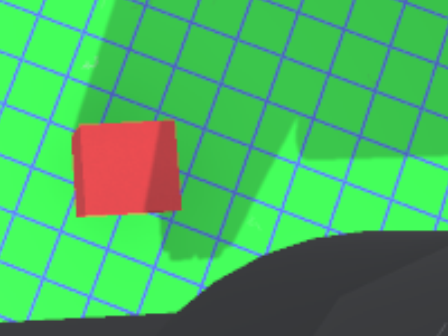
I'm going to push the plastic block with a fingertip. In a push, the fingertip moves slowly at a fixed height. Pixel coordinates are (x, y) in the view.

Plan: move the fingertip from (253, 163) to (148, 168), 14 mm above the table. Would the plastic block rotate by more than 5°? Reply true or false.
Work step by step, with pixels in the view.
In the view, it goes mostly left.
The center of mass is at (122, 171).
The push's line passes through the center of mass.
Pushing left, through the center of mass, slides it with almost no turn.
Answer: false
